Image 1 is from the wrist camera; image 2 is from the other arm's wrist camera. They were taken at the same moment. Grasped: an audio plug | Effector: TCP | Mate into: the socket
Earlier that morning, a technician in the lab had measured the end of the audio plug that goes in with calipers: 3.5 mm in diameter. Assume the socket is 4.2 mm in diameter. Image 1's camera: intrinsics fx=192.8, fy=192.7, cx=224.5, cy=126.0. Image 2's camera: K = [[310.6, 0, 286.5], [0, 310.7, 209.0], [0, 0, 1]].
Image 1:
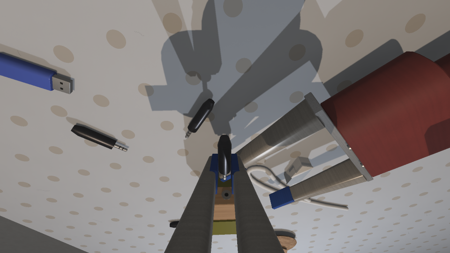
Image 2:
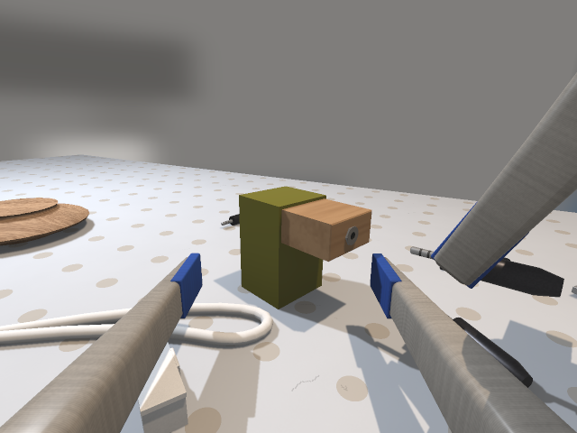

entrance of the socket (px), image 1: x=226, y=194
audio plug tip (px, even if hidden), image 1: x=224, y=178
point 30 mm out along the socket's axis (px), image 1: x=228, y=177
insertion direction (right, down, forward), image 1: [-0.05, 0.75, 0.66]
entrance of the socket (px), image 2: x=352, y=235
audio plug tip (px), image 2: x=411, y=249
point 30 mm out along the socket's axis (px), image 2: x=409, y=253
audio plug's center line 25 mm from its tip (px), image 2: x=472, y=265
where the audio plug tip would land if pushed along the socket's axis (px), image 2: x=356, y=233
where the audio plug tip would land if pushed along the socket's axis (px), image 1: x=223, y=195
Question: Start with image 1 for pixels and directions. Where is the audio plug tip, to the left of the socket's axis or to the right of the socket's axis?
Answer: left
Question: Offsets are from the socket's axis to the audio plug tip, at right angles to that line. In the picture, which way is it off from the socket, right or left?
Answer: left
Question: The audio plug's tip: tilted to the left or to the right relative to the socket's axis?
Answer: right
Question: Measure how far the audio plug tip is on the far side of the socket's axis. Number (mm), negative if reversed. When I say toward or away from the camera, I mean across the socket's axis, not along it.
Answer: -1
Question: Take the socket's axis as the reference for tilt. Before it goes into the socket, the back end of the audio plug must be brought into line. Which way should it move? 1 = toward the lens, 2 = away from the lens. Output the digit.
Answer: 2
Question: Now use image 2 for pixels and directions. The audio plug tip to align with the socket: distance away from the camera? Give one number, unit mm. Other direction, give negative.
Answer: -3
